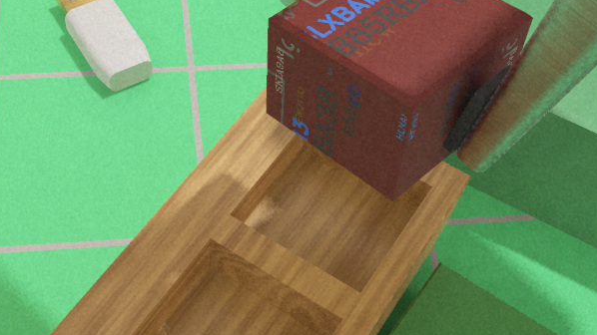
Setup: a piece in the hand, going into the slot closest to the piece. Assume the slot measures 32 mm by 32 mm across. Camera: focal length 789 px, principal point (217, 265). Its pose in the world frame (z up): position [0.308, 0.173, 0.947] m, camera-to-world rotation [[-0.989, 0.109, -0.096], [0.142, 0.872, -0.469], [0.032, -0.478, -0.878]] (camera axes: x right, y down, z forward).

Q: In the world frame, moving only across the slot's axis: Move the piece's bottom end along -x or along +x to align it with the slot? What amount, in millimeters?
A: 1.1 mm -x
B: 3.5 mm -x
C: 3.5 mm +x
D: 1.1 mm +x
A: C
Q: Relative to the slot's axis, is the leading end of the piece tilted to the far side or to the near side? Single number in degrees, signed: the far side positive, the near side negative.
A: -6
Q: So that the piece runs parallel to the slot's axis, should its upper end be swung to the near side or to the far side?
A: near side
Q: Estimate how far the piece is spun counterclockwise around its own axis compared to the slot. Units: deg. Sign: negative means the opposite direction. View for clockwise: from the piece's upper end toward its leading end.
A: -13
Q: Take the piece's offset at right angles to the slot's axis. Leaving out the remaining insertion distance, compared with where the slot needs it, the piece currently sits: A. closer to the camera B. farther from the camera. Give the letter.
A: A
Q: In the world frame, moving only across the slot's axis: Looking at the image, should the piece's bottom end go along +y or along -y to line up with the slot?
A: -y
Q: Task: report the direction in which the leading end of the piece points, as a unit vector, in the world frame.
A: [-0.05, 0.14, -0.99]
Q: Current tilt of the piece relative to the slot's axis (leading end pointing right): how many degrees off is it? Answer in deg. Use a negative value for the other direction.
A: 6
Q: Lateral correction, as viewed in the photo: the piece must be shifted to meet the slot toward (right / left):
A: Left
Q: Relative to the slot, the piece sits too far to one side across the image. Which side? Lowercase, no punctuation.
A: right
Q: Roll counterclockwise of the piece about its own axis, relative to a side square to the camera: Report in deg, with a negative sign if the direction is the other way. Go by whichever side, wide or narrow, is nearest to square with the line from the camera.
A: -33
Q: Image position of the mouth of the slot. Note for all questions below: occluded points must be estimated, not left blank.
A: (332, 200)
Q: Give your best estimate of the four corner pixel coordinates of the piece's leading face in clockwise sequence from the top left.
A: (273, 116), (373, 46), (491, 117), (391, 199)
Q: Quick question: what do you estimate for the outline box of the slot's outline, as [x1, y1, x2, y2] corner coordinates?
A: [229, 118, 432, 292]
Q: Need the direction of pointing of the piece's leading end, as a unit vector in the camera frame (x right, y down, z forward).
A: [0.03, 0.59, 0.81]
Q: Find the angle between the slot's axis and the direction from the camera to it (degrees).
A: 35 degrees
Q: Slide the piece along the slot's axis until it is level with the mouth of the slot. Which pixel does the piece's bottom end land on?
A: (350, 208)
